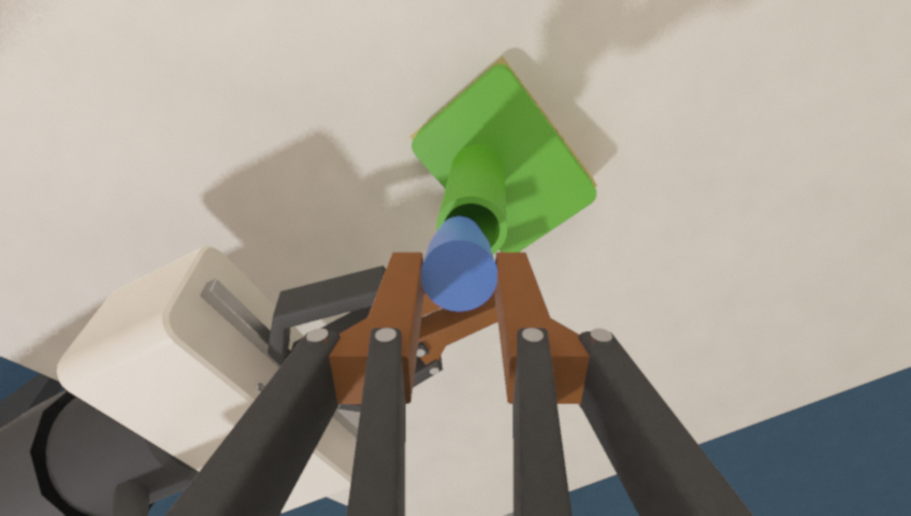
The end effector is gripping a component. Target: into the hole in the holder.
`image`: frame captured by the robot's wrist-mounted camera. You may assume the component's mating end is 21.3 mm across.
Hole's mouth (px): (471, 229)
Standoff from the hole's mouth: 8 mm
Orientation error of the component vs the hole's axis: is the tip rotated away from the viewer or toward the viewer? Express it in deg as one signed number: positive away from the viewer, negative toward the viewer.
9
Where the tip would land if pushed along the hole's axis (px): (460, 229)
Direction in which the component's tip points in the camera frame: [0.00, -0.34, 0.94]
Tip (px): (459, 238)
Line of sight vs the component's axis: 18°
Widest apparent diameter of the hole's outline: 57 px
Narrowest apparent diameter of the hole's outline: 51 px
